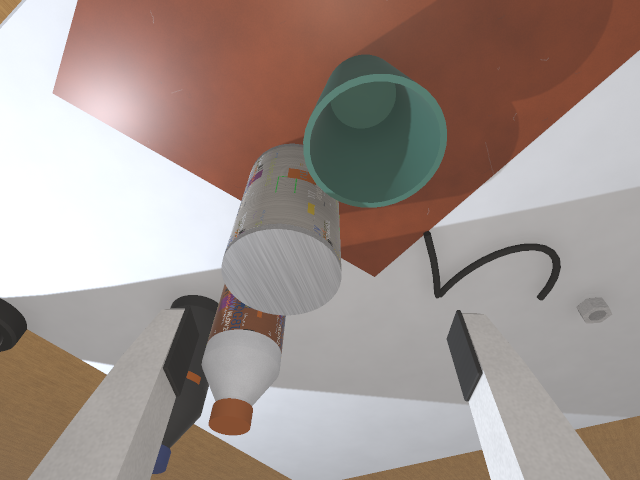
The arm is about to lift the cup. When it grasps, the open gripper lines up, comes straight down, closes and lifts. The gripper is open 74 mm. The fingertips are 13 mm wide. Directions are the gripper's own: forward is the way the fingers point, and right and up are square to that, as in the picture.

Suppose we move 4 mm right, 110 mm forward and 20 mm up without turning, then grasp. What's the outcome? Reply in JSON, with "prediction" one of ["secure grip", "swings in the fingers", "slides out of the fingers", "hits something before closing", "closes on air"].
{"prediction": "closes on air"}
